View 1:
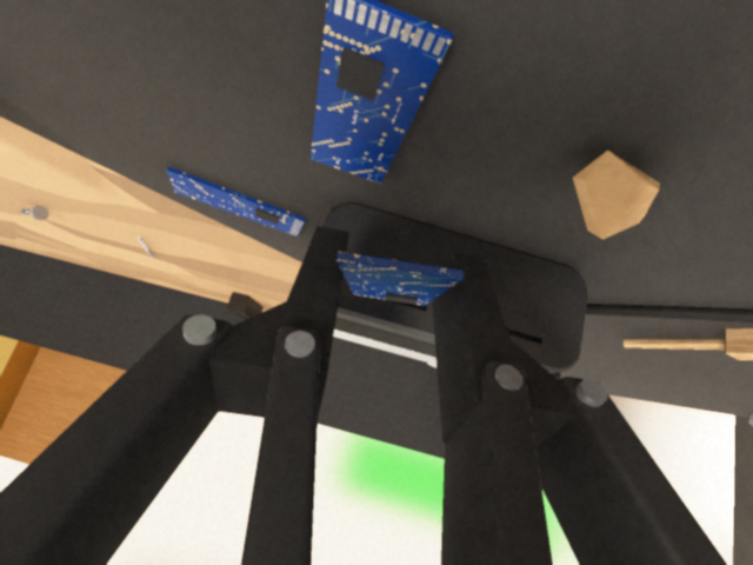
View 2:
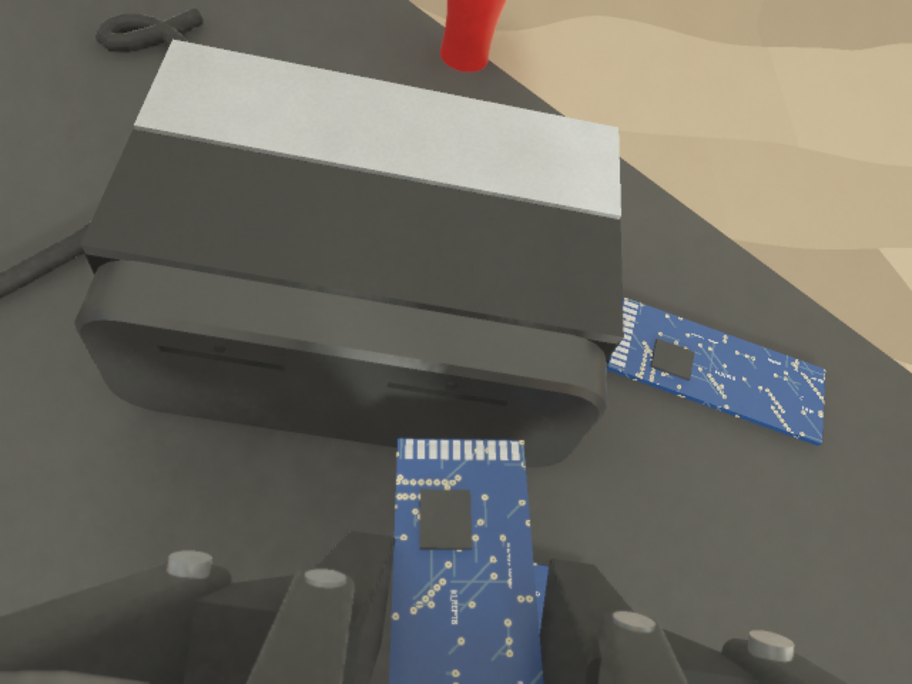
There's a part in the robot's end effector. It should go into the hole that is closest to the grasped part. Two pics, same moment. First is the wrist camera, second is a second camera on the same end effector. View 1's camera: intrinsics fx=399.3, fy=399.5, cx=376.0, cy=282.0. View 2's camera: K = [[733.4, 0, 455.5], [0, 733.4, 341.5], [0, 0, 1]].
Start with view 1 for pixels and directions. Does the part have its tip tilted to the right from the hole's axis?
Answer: yes

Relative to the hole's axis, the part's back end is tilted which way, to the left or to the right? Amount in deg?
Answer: 6.9° left

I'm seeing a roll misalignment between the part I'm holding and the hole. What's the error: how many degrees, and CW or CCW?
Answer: 6.3° CCW

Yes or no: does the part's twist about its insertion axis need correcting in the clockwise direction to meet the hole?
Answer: Yes

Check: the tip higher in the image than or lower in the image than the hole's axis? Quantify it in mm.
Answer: 1.4 mm lower

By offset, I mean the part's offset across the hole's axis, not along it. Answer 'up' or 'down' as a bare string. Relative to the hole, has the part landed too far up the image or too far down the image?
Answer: down

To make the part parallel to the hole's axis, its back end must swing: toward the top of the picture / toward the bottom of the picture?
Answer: up

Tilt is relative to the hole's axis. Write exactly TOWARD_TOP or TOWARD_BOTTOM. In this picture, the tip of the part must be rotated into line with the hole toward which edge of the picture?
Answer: TOWARD_BOTTOM
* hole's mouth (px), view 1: (394, 299)
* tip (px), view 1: (389, 297)
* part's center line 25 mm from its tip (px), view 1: (392, 287)
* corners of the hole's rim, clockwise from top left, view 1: (363, 287), (427, 305), (426, 311), (361, 293)
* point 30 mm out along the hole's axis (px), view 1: (414, 276)
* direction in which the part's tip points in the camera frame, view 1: [0.00, 0.14, 0.99]
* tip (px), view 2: (460, 441)
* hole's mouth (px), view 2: (447, 394)
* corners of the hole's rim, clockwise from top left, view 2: (388, 382), (508, 401), (505, 406), (387, 387)
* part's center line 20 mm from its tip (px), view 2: (463, 553)
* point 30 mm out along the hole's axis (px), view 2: (429, 561)
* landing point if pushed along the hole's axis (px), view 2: (465, 391)
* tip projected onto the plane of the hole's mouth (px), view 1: (384, 303)

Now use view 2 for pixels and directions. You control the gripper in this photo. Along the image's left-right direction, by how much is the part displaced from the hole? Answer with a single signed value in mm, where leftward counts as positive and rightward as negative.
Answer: -3.1 mm
